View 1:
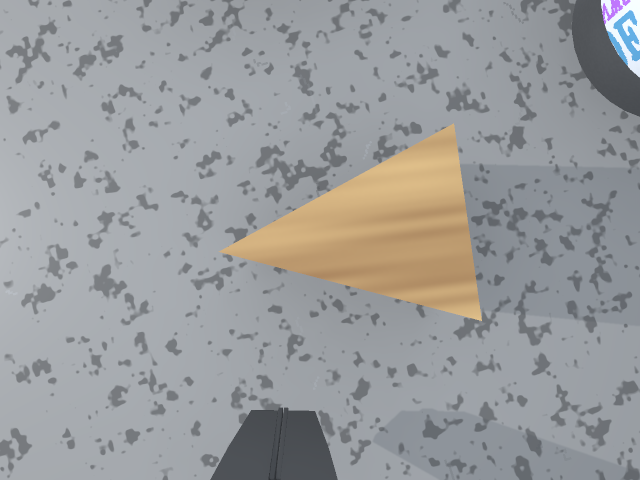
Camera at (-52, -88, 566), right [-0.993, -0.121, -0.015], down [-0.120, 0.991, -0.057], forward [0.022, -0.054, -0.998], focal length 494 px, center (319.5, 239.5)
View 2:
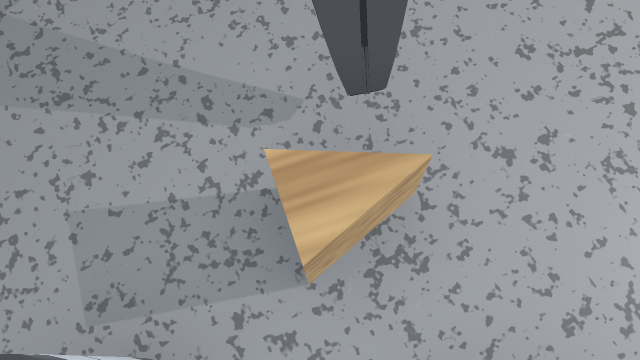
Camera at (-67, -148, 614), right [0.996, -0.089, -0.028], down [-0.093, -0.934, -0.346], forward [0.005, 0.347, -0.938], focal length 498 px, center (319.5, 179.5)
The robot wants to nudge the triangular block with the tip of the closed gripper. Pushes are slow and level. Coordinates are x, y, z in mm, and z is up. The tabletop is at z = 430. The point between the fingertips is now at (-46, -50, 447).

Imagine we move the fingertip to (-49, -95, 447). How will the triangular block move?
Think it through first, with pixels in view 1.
The push goes from (284, 423) to (319, 236).
In view 1, it goes mostly up.
The center of mass is at (375, 237).
The push's line passes left of the center of mass.
Pushing up, left of the center of mass, turns it clockwise.
Answer: It slides, and turns clockwise by about 25° (seen from above).

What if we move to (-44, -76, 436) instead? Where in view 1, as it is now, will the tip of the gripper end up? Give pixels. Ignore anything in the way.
(294, 309)
